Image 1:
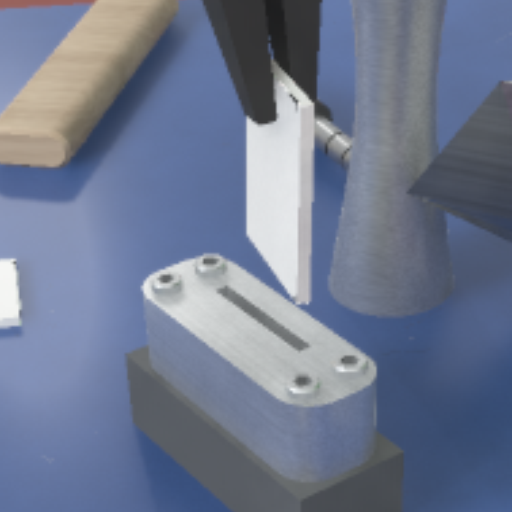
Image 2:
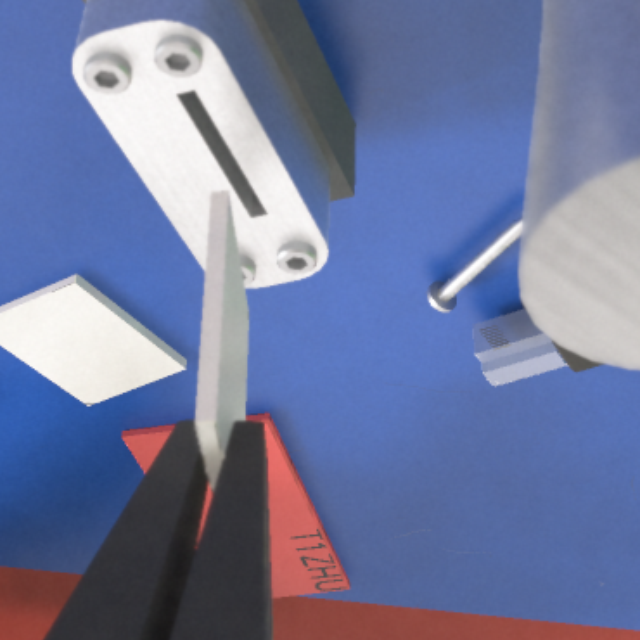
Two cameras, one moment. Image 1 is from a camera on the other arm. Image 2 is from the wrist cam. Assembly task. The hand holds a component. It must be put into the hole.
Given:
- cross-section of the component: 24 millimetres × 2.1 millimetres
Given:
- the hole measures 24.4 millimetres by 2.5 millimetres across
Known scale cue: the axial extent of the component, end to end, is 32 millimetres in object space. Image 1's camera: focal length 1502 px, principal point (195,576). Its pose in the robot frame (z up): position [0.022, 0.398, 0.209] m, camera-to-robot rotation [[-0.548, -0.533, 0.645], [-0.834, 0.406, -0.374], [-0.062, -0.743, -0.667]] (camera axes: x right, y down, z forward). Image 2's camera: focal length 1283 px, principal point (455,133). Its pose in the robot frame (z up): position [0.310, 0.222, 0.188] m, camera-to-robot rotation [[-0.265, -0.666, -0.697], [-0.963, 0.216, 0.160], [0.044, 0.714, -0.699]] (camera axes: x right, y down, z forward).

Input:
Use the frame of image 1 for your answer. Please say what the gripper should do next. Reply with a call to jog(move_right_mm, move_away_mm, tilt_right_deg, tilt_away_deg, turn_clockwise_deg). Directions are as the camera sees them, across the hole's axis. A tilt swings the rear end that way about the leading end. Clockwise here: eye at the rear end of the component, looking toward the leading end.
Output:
jog(-2.8, 4.5, -2, -1, -16)
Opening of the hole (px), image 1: (261,317)
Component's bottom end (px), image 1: (277,268)
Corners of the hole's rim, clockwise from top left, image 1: (214,290), (226,285), (311,346), (298,351)
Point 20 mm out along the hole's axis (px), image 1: (257,209)
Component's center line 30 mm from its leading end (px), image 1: (278,86)
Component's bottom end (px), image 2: (231,254)
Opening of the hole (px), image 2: (224,157)
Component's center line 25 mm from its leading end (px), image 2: (222,428)
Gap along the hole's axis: 12 mm
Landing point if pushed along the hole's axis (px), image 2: (238,184)
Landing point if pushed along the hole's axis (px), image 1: (278,331)
